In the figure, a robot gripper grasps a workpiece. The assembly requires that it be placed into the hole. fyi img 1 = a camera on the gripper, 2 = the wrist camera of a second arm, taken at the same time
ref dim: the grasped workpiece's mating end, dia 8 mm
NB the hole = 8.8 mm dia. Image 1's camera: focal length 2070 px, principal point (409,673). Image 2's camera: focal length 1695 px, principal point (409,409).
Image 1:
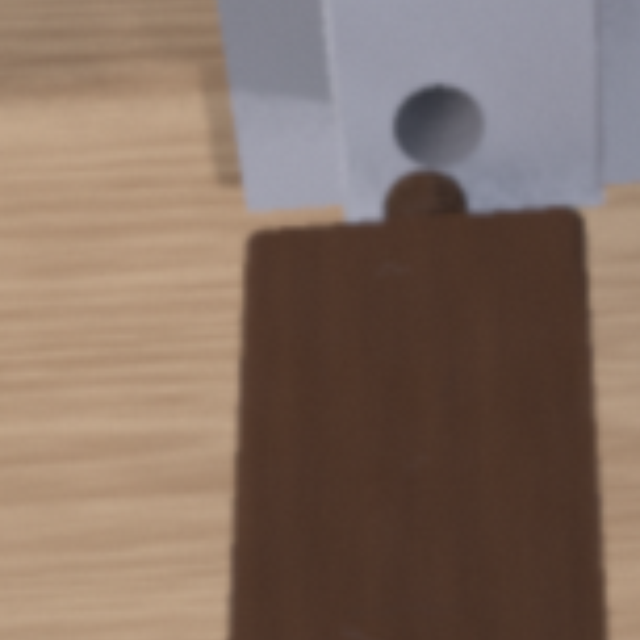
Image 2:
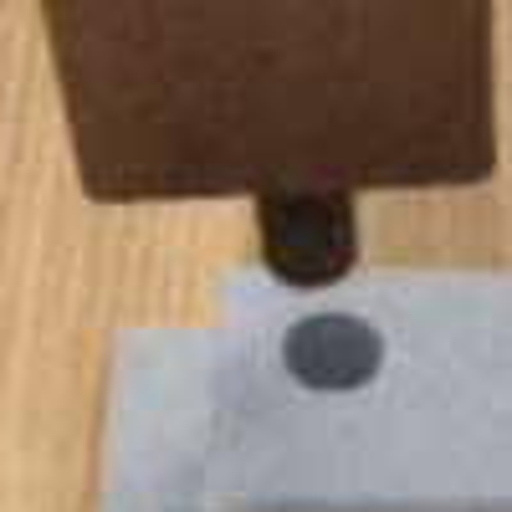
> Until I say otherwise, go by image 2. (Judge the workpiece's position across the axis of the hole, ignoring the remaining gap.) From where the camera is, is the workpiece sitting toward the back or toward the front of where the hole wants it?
back

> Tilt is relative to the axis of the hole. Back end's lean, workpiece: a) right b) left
b

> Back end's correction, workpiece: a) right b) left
a

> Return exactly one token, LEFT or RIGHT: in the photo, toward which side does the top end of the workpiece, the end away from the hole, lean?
LEFT

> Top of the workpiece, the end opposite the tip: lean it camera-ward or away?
Camera-ward

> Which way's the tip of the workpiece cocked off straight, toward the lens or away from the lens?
Toward

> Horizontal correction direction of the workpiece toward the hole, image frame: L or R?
R

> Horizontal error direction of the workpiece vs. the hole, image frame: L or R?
L
